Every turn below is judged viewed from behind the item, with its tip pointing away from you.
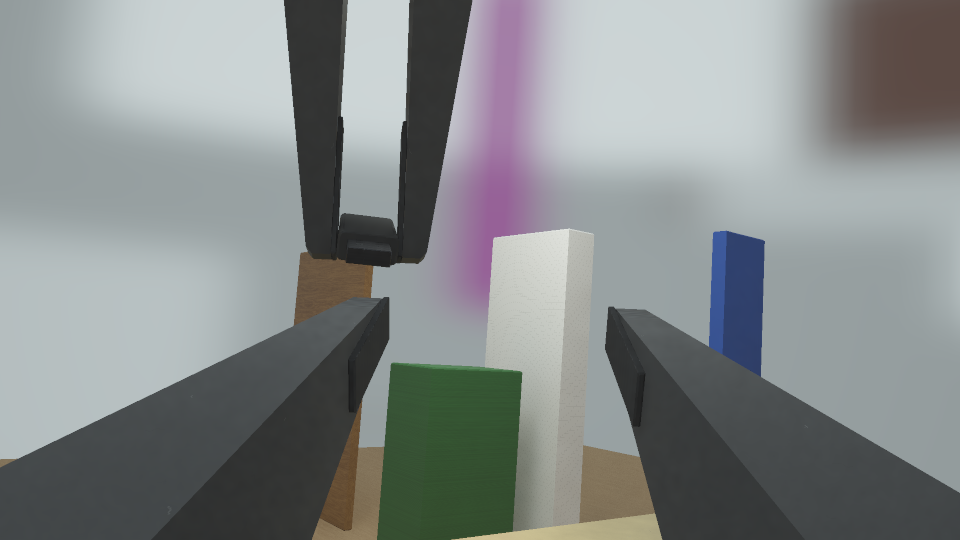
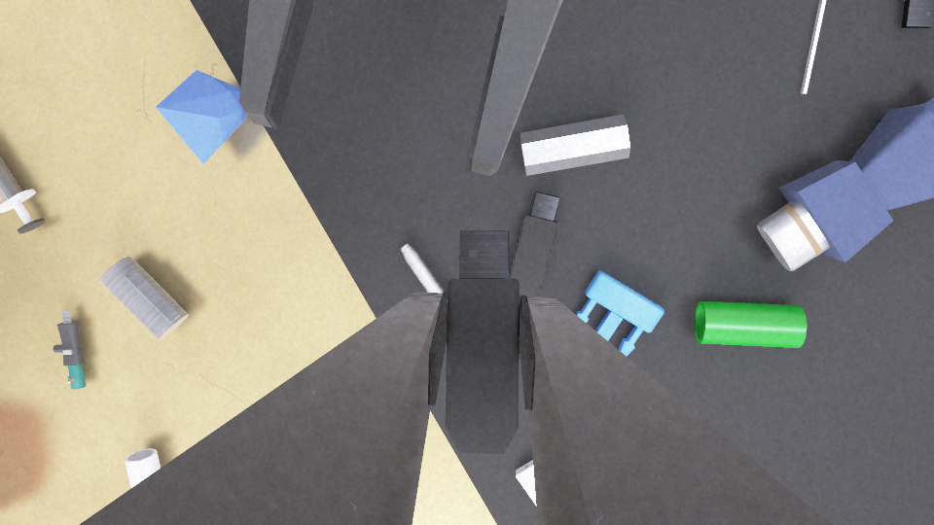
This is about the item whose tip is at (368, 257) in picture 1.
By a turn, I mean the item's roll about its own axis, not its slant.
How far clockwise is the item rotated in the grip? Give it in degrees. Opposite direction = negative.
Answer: -4
